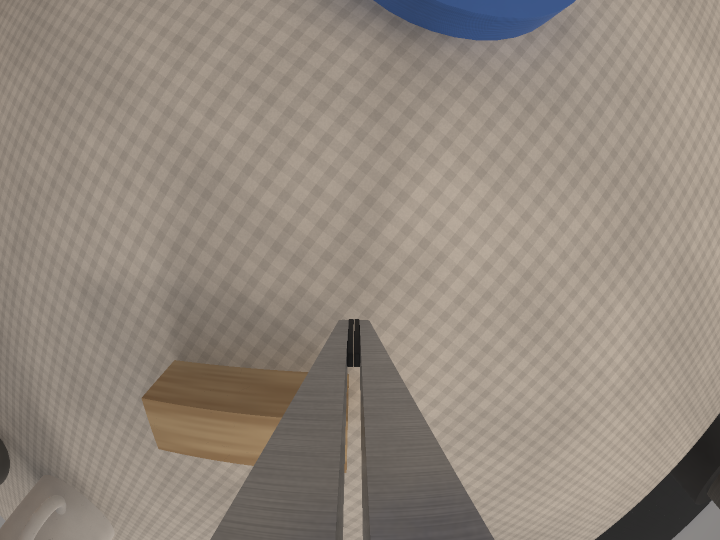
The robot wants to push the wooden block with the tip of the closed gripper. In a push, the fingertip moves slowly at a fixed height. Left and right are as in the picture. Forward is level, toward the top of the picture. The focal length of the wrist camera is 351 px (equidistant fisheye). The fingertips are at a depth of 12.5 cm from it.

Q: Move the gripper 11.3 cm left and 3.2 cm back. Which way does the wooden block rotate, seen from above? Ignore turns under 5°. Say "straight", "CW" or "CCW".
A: straight

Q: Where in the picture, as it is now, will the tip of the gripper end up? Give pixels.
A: [116, 377]
